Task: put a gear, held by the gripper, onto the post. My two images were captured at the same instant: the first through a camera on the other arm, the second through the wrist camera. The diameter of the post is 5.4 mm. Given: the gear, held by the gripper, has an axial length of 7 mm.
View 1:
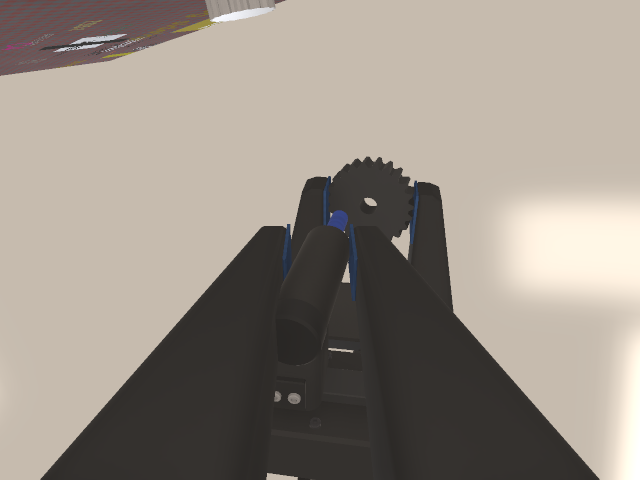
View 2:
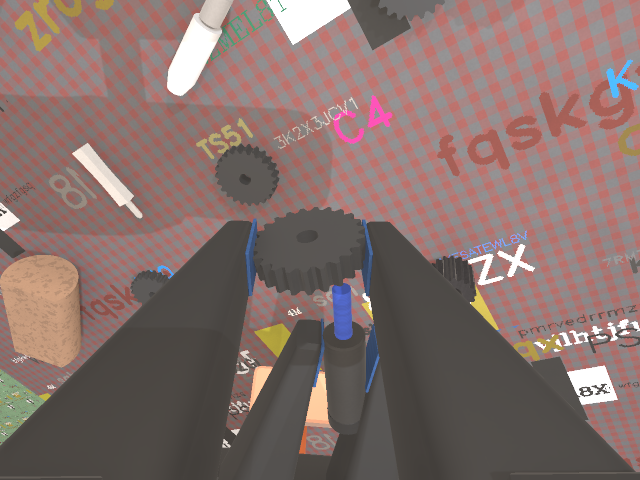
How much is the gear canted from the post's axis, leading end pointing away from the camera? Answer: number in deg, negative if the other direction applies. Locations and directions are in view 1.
0
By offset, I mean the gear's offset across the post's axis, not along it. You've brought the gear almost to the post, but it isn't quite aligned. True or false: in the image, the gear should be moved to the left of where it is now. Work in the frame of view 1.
True
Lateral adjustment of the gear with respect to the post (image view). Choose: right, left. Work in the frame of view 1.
Left
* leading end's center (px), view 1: (368, 206)
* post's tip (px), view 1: (339, 217)
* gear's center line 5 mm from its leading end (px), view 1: (371, 200)
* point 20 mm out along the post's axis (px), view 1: (350, 192)
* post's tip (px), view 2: (341, 288)
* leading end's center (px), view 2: (311, 258)
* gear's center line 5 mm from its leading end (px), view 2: (308, 242)
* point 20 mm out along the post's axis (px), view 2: (338, 227)
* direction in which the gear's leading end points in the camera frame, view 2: [0.15, 0.82, 0.55]
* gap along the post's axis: 11.2 mm
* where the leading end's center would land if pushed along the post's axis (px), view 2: (314, 290)
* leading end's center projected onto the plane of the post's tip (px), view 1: (363, 221)
